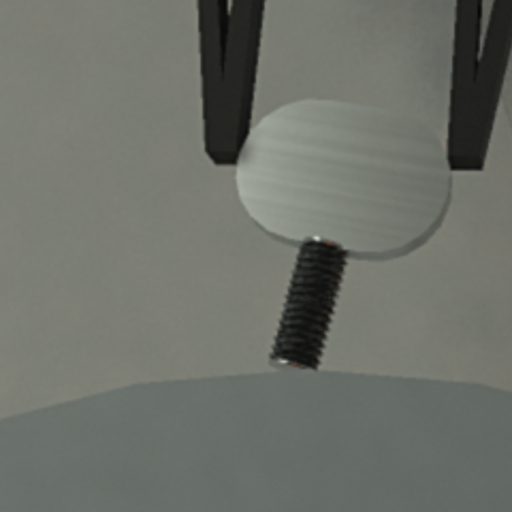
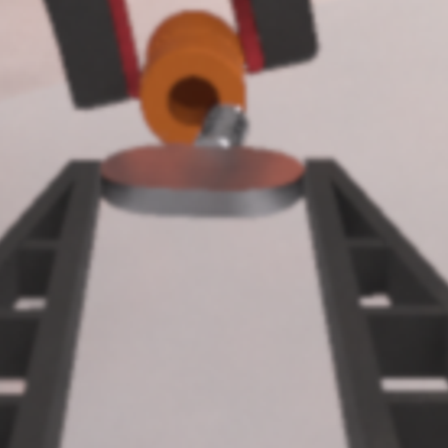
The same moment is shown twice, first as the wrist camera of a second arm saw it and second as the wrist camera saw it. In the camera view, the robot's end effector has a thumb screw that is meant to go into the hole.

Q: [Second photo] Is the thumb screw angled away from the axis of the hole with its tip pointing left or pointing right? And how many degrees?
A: Right, 9.1 degrees
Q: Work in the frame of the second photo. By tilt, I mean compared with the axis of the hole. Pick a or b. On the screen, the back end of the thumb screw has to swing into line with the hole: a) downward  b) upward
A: b
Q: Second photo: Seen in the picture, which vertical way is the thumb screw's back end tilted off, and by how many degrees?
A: Down, 2.3°
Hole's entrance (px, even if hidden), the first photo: (324, 458)
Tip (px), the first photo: (292, 370)
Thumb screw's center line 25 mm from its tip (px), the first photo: (359, 121)
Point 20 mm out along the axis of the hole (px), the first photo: (344, 239)
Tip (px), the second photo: (228, 125)
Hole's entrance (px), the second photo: (193, 101)
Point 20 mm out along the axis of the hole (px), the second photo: (192, 148)
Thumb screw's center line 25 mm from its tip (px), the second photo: (191, 201)
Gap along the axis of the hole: 7.7 mm
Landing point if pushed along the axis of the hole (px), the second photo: (227, 107)
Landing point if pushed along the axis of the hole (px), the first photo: (284, 456)
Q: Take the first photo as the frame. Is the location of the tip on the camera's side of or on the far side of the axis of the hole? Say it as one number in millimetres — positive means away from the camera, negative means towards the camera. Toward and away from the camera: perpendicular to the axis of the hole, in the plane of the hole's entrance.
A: 1.5
